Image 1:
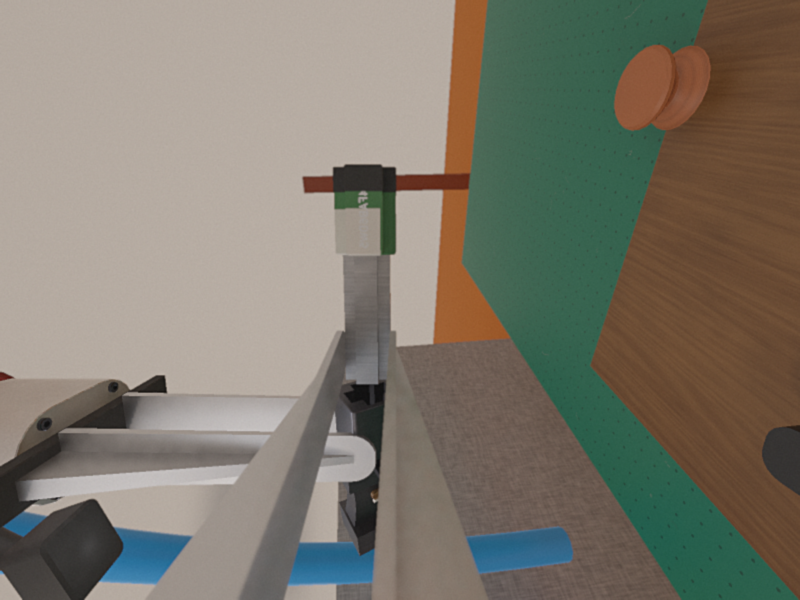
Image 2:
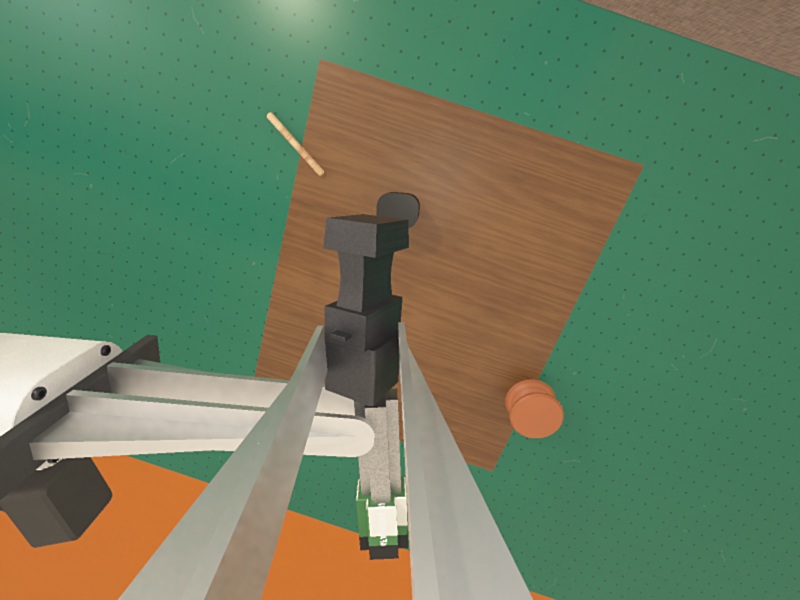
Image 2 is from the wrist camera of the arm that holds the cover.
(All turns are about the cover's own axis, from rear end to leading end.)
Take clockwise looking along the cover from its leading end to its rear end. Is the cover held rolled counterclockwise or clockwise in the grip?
Counterclockwise

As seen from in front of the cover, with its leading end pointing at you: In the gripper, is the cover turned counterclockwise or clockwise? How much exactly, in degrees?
29° counterclockwise
